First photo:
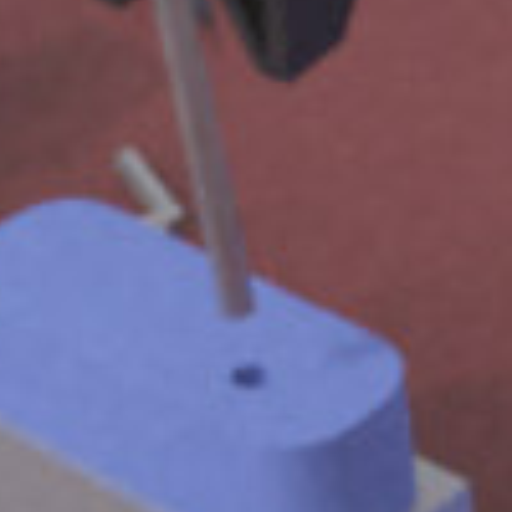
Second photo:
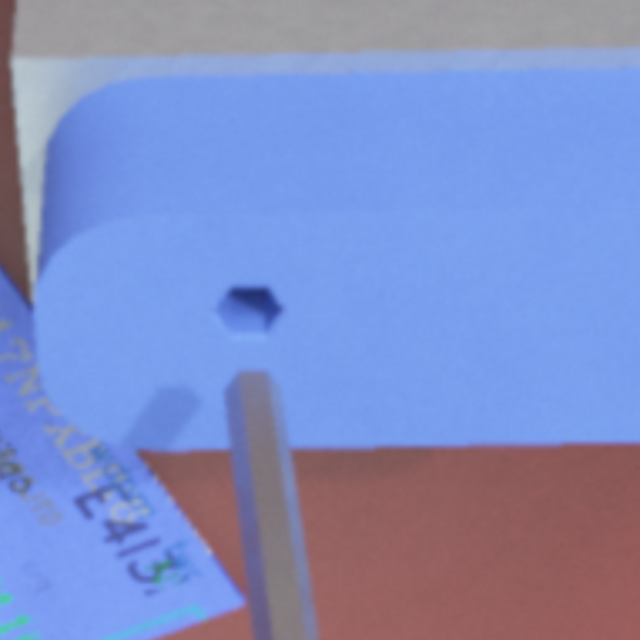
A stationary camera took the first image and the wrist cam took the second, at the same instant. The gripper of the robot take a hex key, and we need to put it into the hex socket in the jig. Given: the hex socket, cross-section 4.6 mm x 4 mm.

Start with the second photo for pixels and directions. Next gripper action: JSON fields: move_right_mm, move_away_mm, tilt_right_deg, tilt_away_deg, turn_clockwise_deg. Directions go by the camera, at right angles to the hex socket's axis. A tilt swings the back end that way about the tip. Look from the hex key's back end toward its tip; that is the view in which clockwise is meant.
{"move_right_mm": 0.0, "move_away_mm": 0.6, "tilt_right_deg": -3, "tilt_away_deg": 0, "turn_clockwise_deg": -1}
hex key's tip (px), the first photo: [238, 312]
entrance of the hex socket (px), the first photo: [253, 374]
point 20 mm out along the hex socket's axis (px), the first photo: [229, 219]
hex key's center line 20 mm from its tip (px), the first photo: [204, 150]
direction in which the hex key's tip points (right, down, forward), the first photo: [0.11, 0.85, 0.52]
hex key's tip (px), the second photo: [251, 387]
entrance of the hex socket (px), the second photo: [248, 313]
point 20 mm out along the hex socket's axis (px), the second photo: [256, 515]
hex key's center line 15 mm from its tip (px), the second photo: [273, 546]
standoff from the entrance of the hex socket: 9 mm
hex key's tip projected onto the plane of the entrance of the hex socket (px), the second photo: [248, 306]
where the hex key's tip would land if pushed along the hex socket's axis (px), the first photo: [248, 377]
